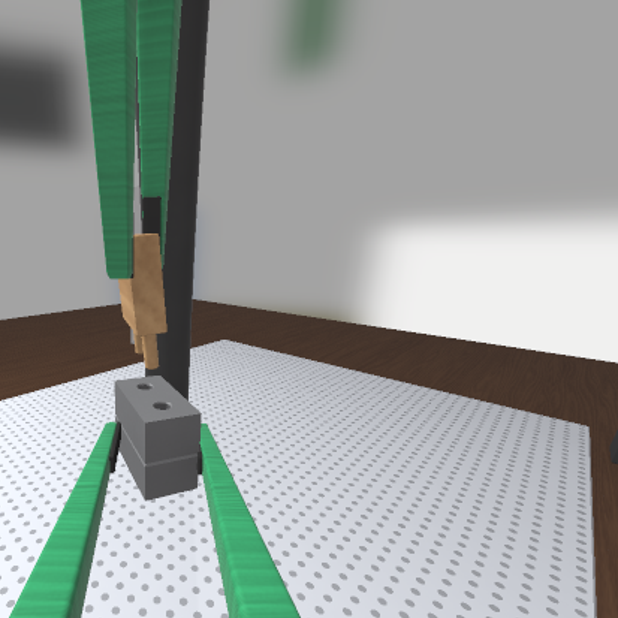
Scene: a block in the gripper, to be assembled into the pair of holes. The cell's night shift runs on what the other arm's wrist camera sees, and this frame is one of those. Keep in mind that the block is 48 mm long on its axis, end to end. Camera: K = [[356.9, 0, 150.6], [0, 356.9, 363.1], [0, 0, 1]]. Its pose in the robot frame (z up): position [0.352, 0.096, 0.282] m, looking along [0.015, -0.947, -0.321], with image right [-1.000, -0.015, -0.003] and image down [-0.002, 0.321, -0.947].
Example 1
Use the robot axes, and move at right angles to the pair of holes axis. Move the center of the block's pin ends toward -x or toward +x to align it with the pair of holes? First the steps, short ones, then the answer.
Move to the right ≈ 2.7 mm, along [-1.00, -0.02, -0.01]
Move further from the camera ≈ -11.0 mm, along [0.02, -1.00, 0.00]
x: 2.7 × -1.0 + -11.0 × 0.02 = -2.9 mm
So: -x
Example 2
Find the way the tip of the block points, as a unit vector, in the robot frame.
[-0.10, -0.04, -0.99]
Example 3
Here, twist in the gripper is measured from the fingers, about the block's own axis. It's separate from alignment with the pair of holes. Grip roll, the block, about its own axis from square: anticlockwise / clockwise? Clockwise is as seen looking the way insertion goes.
anticlockwise
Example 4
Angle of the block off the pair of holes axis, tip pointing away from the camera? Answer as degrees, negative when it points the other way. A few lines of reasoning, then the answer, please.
If it were straight, the block would be seen about 72° from end-on
It's seen about 70° from end-on
Its back end leans 72 - 70 = 2° nearer to the camera, so its tip points further from the camera
So: 2
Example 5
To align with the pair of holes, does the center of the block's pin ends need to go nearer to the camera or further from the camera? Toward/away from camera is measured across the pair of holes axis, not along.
nearer
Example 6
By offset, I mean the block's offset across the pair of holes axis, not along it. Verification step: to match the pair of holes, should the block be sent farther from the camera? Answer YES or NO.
NO
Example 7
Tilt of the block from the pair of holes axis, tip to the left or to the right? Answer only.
right
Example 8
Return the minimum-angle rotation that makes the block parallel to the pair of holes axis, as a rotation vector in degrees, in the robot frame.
[2, -6, 0]
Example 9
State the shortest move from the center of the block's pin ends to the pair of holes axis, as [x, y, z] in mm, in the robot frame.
[-2.9, 11.0, 0.0]
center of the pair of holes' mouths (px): (153, 395)
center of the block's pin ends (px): (146, 359)
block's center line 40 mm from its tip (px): (135, 258)
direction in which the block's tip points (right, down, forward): [0.10, 0.93, 0.35]
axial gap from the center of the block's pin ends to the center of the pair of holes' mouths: 11.1 mm
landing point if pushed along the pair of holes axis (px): (146, 384)
